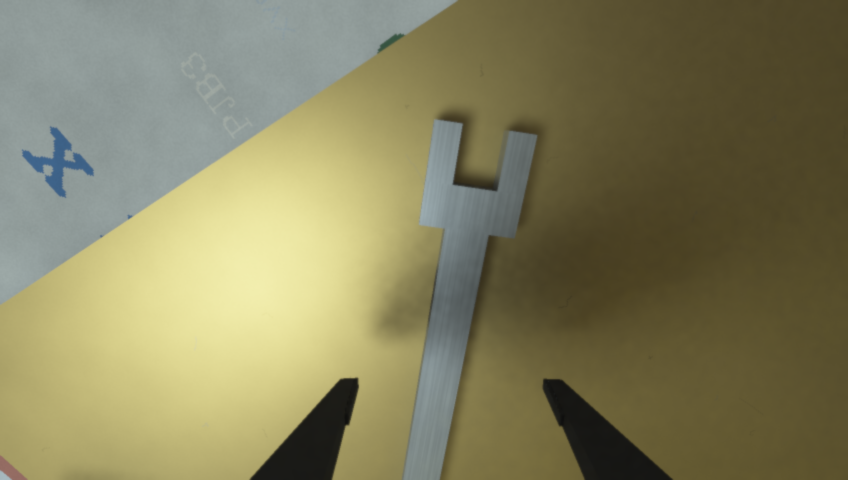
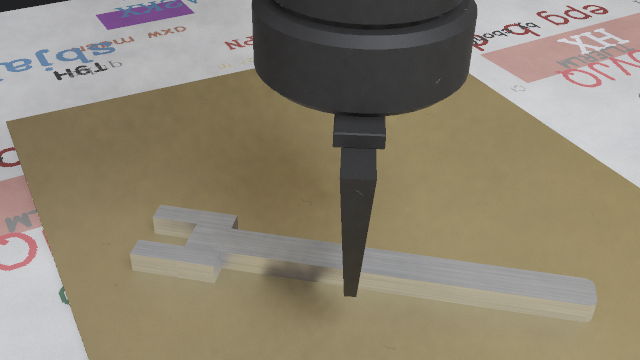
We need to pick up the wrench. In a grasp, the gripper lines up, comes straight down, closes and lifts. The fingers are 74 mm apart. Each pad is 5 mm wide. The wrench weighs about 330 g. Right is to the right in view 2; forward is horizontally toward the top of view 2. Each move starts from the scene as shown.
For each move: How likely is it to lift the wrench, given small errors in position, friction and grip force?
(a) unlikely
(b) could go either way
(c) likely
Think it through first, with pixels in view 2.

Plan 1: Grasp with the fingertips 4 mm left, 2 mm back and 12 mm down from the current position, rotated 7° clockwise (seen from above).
Open fingertips: (328, 309) and (351, 205)
Their height above the table: 13 mm
Way in: clear.
Between the pads: nothing. They close 2 mm short of it.
Answer: a

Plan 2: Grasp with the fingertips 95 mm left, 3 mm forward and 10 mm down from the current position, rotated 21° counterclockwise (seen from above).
Open fingertips: (134, 194) and (155, 293)
Their height above the table: 15 mm
Way in: clear.
Between the pads: nothing. They close 5 mm short of it.
Answer: a
